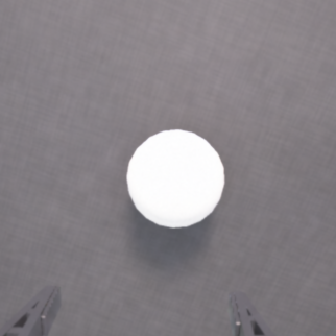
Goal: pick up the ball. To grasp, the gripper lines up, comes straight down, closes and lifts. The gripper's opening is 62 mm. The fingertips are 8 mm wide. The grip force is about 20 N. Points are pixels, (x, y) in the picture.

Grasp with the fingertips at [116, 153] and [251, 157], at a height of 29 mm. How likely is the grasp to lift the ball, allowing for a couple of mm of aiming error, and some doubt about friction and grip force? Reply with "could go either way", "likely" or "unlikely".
could go either way
